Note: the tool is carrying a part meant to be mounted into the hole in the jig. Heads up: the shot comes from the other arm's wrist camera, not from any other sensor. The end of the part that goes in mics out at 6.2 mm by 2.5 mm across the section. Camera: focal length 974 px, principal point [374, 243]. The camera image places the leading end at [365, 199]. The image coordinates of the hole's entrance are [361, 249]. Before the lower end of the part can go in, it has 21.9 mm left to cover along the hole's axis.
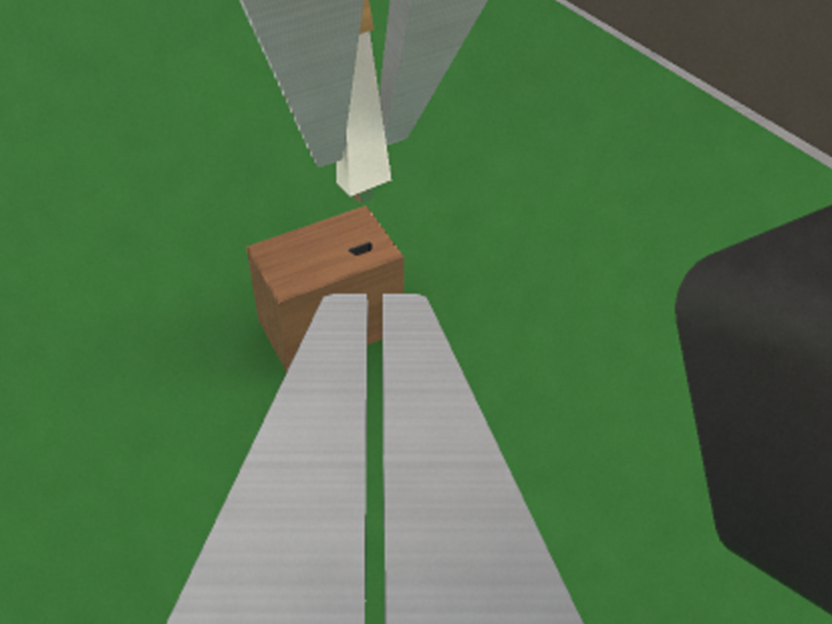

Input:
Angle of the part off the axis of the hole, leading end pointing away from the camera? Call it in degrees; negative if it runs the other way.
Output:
-5
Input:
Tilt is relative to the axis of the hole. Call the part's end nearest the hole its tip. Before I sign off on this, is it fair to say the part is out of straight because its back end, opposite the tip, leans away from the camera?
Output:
Yes
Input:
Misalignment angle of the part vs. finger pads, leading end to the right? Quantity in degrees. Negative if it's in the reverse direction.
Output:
0
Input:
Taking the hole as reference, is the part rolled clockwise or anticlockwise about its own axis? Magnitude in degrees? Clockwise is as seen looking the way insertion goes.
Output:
Unclear from this view: somewhere between 19 deg clockwise and 13 deg anticlockwise. A closer look or another angle would help.
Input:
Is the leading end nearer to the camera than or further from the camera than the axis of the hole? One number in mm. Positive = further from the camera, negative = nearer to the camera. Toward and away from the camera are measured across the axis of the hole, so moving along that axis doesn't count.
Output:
-3.5
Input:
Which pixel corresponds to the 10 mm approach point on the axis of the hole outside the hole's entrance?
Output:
[360, 223]
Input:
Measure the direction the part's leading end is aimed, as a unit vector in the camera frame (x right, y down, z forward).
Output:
[0.07, 0.77, 0.63]
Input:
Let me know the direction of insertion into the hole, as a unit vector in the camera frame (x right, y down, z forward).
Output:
[0.03, 0.72, 0.69]
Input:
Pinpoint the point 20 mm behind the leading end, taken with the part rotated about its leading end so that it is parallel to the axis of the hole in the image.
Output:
[362, 140]
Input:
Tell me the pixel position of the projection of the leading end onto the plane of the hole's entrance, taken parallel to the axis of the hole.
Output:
[368, 257]
